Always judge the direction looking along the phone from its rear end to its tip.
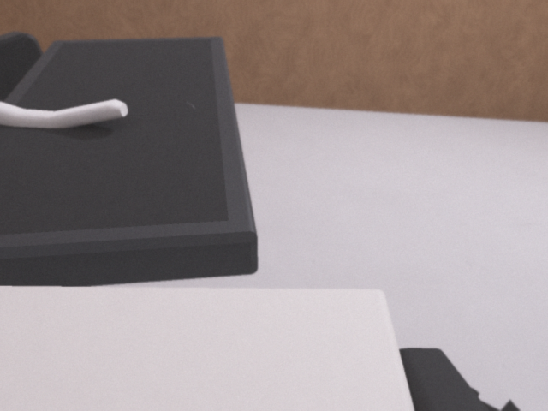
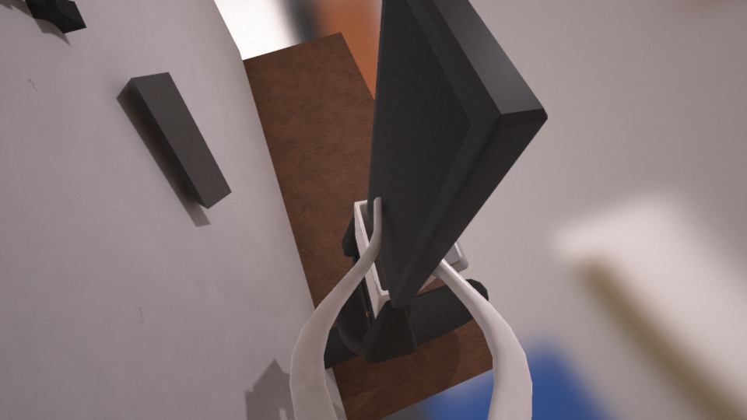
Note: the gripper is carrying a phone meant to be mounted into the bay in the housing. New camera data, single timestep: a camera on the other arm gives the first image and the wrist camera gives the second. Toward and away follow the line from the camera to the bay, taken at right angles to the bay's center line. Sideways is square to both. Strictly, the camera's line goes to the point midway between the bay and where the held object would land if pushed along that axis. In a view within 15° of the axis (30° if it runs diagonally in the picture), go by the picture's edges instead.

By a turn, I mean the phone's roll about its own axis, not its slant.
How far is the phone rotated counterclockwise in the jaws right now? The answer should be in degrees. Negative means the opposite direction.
13.4

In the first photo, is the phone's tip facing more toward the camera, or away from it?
toward

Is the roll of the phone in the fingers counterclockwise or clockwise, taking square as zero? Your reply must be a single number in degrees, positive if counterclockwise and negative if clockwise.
13.4
